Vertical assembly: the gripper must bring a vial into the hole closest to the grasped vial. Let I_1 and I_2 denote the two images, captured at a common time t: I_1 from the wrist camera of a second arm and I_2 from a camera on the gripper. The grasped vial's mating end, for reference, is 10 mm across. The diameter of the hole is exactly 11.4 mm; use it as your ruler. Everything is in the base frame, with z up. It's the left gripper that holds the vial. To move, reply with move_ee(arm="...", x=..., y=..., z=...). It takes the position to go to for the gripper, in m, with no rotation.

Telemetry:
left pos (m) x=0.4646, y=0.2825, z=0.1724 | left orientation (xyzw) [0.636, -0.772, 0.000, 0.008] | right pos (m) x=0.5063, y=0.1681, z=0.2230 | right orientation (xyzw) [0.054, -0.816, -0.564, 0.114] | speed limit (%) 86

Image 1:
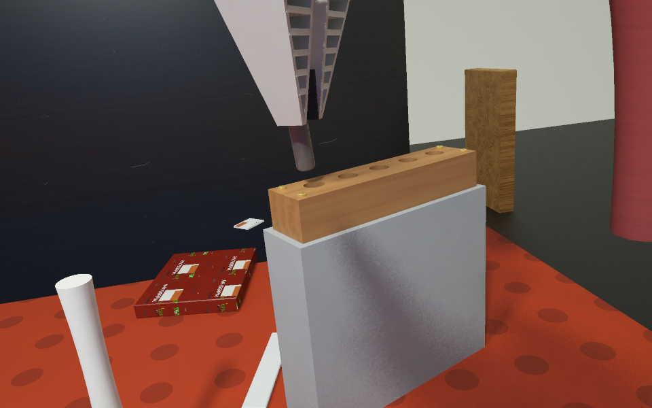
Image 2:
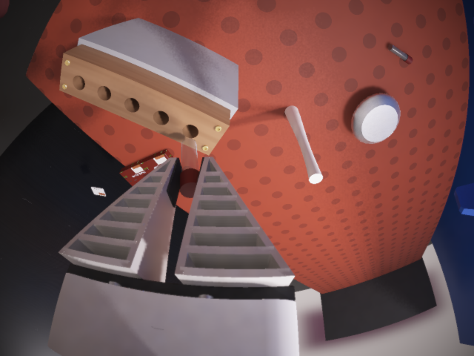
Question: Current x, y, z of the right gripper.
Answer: x=0.5063, y=0.1681, z=0.2230

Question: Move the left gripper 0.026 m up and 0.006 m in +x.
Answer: move_ee(arm="left", x=0.4706, y=0.2825, z=0.1984)
